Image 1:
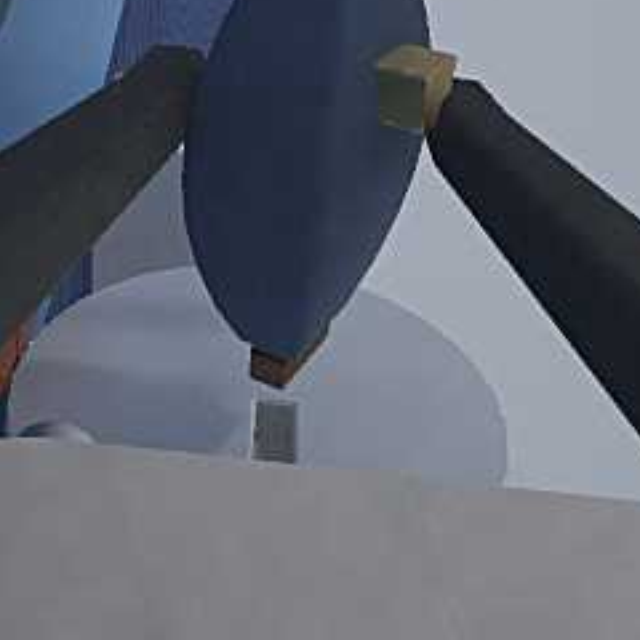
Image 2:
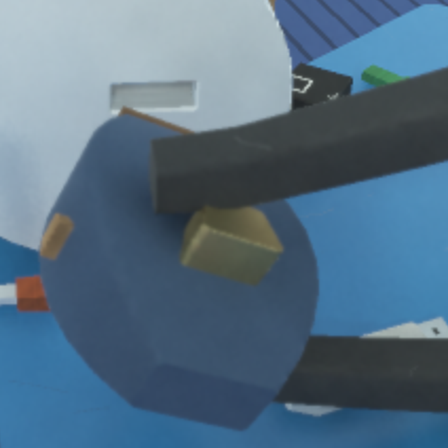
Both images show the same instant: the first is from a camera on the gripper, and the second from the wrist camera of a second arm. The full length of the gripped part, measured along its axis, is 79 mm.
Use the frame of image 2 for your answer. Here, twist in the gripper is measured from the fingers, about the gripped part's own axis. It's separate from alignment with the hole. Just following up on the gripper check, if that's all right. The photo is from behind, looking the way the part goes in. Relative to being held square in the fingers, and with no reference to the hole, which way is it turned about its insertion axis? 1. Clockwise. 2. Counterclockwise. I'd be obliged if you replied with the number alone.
1
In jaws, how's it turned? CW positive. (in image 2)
+25°
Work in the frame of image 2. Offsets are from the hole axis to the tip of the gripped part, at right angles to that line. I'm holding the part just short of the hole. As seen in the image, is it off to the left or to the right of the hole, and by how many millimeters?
To the left, 1.2 mm
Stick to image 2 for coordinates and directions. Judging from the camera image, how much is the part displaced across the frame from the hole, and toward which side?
1.2 mm toward the left
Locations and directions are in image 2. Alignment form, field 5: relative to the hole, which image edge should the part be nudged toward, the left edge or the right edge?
Right edge
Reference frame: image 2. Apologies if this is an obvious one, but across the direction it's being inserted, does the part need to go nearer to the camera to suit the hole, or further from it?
further
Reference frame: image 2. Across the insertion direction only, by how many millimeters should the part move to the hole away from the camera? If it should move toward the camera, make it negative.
+1.3 mm
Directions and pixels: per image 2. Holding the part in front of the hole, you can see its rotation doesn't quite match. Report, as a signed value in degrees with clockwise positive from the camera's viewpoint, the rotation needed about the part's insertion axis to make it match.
-25 degrees
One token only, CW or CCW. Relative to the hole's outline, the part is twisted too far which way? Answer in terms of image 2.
CW
